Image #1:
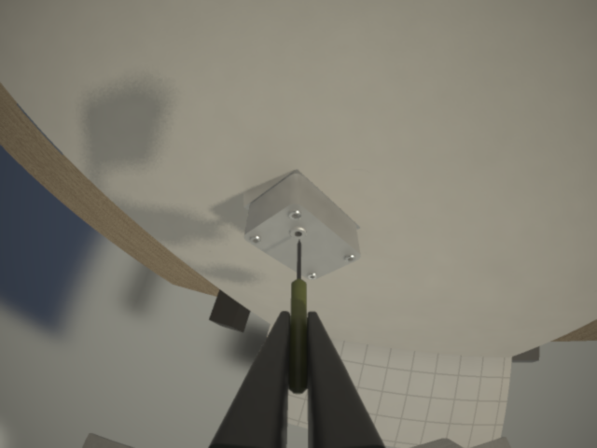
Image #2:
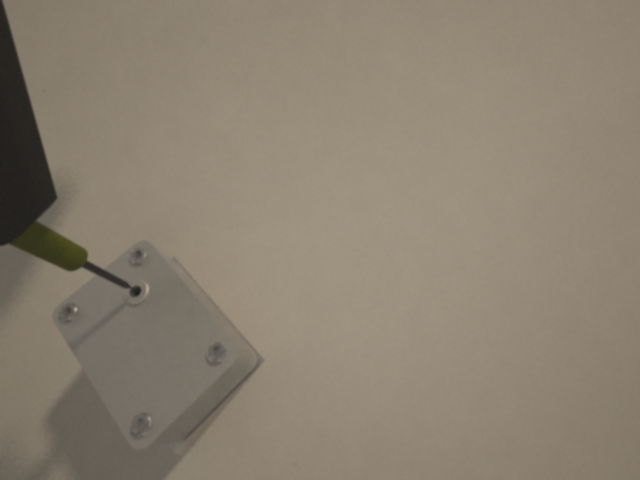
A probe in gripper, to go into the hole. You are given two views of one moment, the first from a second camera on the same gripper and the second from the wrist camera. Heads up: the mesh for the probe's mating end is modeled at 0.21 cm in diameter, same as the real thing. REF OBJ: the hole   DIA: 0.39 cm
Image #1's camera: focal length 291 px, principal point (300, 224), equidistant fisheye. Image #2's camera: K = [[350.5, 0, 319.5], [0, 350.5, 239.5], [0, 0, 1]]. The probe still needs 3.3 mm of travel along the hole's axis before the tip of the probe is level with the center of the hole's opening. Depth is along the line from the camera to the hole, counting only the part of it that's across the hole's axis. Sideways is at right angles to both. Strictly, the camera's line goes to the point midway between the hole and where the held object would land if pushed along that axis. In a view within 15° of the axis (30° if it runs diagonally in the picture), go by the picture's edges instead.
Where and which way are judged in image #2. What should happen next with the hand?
It's lined up and straight, so push it straight in.
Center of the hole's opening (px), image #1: (298, 234)
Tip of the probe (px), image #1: (299, 239)
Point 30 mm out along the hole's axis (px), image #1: (297, 287)
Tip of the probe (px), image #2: (131, 288)
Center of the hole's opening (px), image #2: (135, 291)
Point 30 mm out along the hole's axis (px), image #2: (66, 256)
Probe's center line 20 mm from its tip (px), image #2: (88, 265)
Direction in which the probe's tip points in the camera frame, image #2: [0.08, 0.42, 0.90]
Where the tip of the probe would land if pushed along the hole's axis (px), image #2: (137, 291)
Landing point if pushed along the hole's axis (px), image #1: (299, 234)
